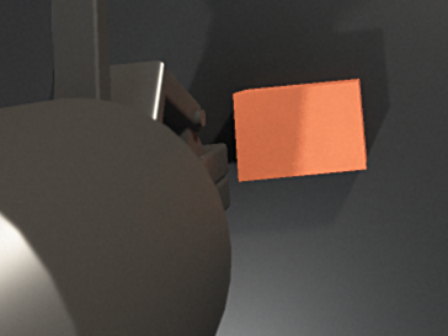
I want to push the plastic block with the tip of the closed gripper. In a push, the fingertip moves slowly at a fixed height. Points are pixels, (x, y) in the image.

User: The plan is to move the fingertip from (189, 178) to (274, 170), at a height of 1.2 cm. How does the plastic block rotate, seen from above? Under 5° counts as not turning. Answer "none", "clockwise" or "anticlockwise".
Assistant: anticlockwise
